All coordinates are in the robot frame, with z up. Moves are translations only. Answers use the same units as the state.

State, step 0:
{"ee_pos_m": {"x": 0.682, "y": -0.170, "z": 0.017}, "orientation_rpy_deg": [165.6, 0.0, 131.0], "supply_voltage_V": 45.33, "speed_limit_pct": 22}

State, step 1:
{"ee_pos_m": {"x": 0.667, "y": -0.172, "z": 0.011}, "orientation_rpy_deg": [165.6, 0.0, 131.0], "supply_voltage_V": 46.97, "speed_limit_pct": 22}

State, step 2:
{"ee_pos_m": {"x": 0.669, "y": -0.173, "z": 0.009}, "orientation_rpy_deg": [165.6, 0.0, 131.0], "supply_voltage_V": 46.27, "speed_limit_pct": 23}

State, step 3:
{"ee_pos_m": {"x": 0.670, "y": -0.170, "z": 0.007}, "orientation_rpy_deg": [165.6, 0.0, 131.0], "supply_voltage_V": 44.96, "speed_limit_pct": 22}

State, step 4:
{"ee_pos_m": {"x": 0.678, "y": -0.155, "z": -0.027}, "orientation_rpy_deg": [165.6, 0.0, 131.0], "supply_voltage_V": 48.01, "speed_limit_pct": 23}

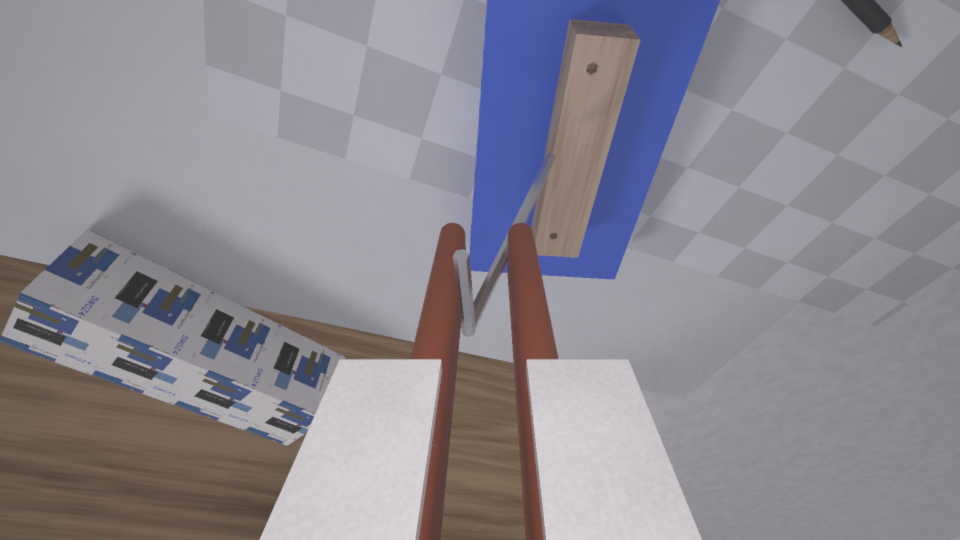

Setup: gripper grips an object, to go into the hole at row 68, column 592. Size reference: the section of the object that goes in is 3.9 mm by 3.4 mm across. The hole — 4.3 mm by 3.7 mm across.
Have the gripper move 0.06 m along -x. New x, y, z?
{"x": 0.618, "y": -0.155, "z": -0.027}
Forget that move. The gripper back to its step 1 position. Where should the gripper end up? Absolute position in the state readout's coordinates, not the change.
{"x": 0.667, "y": -0.172, "z": 0.011}
